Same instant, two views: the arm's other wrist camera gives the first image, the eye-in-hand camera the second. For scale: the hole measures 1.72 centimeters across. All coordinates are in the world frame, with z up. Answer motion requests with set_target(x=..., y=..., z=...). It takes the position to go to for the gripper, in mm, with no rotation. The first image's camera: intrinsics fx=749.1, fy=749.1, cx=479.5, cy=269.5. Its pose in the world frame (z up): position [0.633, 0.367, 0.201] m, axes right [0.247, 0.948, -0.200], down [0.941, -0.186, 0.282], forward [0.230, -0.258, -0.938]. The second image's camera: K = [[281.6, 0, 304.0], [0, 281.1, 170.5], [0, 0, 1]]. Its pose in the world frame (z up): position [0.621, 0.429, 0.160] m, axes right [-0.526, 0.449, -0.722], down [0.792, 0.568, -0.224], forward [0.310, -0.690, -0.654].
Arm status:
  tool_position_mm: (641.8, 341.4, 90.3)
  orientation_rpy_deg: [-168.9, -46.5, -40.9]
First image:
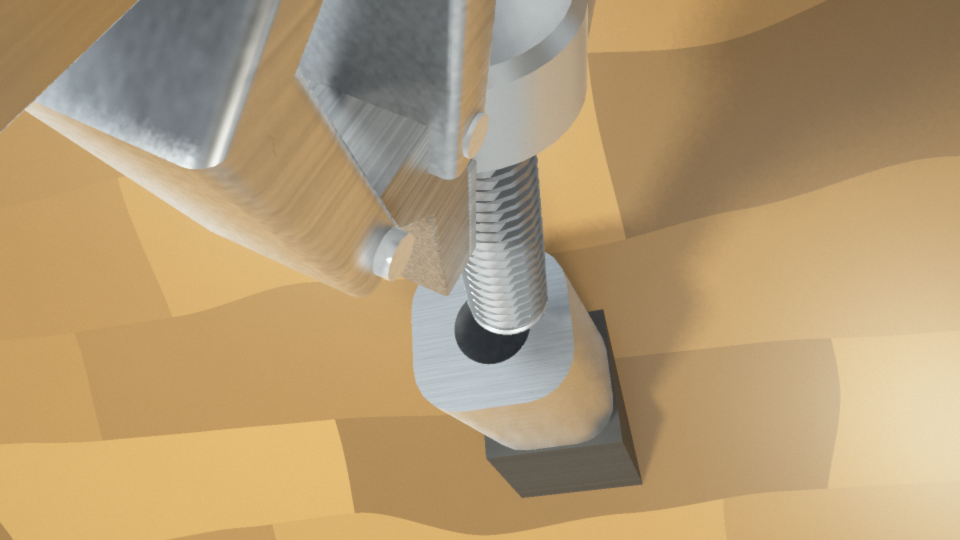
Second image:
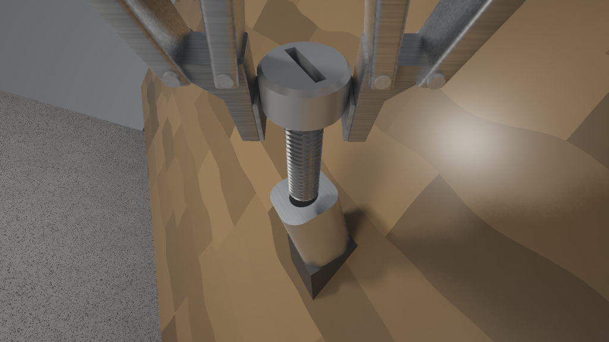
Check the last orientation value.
[-168.9, -46.5, -40.9]
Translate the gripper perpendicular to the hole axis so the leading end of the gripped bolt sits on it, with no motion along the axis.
set_target(x=641.5, y=333.9, z=90.1)
